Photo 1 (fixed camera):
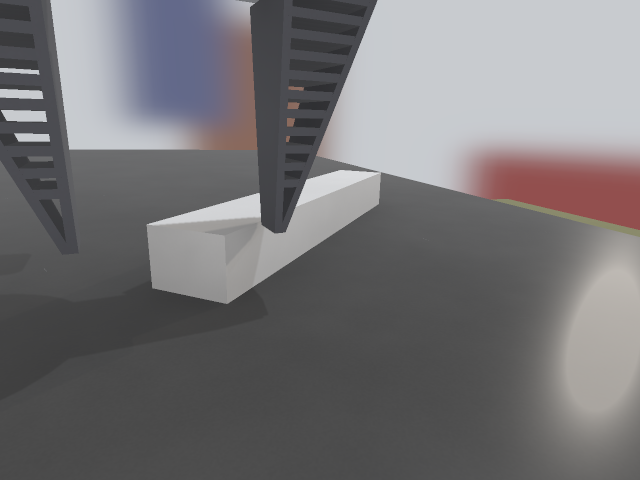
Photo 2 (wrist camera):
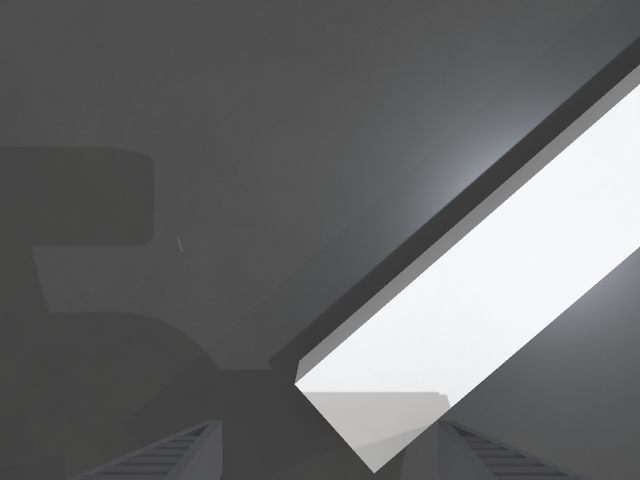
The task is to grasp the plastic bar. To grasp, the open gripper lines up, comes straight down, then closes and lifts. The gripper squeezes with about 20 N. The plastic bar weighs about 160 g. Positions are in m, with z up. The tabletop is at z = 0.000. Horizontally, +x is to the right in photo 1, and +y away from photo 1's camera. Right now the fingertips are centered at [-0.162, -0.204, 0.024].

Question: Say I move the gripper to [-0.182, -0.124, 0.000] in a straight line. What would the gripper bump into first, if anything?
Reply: The plastic bar
